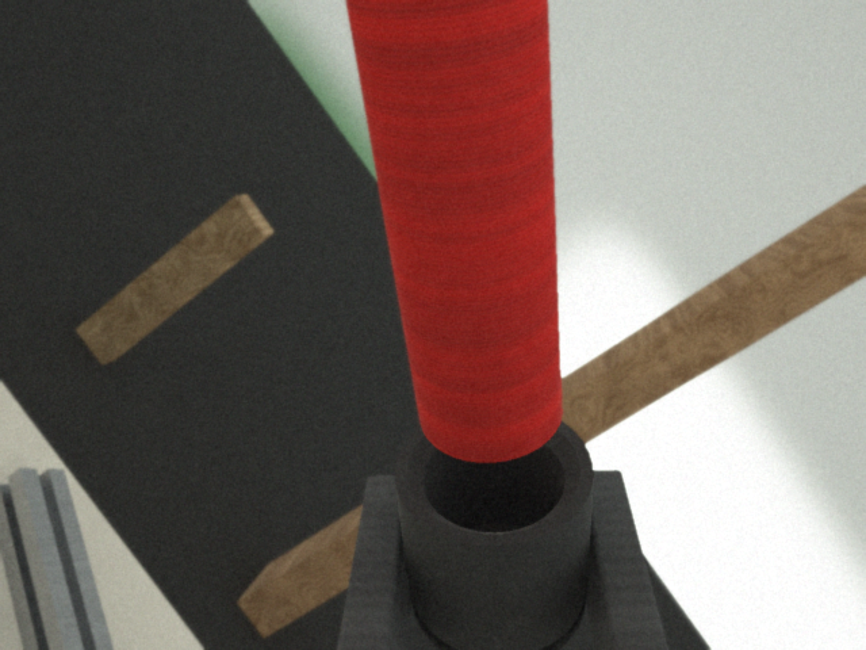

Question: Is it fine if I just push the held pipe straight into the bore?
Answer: No. Swing the held pipe's back end 3 deg to the right, pivoting on its tip. Then guide it straight in.
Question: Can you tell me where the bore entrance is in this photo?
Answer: (492, 466)
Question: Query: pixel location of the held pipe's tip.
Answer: (490, 410)
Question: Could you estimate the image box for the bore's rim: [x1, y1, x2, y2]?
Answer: [422, 419, 565, 521]
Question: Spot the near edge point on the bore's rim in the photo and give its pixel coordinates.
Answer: (495, 521)
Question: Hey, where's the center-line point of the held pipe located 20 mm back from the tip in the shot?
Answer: (475, 269)
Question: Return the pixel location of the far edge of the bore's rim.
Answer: (491, 419)
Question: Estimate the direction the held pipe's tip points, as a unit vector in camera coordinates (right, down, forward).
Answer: [0.12, 0.81, 0.58]
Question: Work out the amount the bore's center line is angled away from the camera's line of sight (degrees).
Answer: 45
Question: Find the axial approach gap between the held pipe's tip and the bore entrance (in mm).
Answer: 9.3
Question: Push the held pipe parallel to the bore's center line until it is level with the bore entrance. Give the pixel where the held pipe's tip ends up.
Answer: (492, 466)
